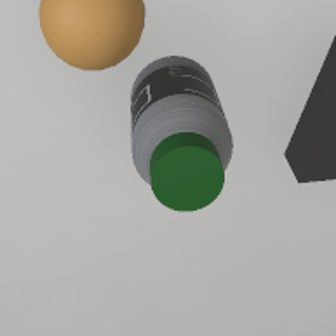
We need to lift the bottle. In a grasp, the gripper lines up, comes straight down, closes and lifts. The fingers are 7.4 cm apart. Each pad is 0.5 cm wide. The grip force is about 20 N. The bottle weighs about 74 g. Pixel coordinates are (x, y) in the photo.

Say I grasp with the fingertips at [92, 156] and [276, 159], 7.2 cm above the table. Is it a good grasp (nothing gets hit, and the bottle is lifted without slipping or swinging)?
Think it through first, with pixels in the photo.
Way in: clear.
The fingers overlap it by 1.7 cm from their tips.
Width at the pads: 2.9 cm
Once gripped, the pads press on it about 30° from head-on.
Weight: about 74 g
Center of mass: [178, 128], 0.2 cm horizontally from the middle of where it's gripped
The pads can hold that.
Answer: Yes
